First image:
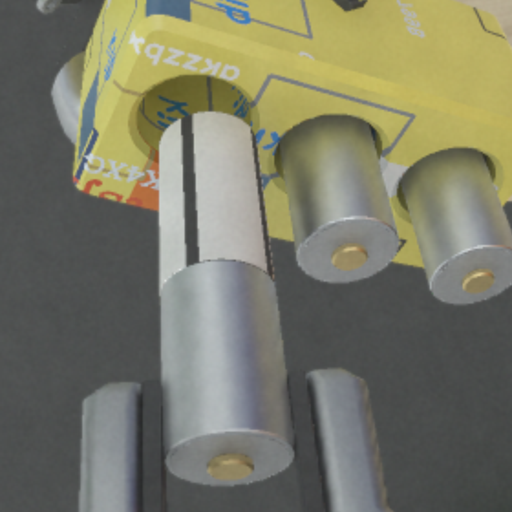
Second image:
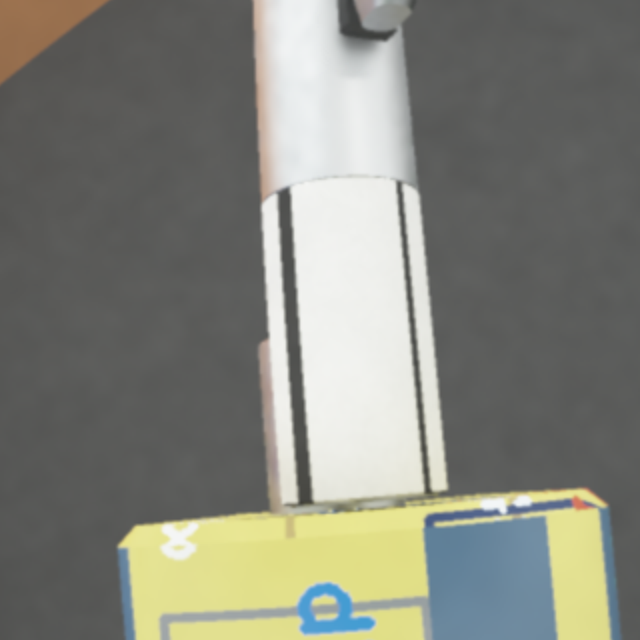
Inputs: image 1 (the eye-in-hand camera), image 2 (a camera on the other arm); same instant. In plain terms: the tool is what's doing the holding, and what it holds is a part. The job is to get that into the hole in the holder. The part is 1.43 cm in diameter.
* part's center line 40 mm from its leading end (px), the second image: [330, 72]
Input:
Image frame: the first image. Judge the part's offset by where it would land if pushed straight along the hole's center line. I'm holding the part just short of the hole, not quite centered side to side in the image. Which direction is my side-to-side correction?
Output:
Leftward.
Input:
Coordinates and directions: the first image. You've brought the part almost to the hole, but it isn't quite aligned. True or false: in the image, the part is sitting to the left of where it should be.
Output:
False
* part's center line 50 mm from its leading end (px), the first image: [230, 461]
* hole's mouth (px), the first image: [194, 124]
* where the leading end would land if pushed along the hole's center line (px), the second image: [365, 509]
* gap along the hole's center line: 0.7 mm
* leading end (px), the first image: [208, 146]
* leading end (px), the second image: [365, 501]
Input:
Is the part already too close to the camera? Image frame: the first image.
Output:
No
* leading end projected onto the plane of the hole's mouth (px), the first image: [208, 143]
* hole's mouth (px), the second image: [332, 512]
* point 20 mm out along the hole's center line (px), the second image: [313, 277]
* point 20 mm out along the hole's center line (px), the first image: [199, 230]
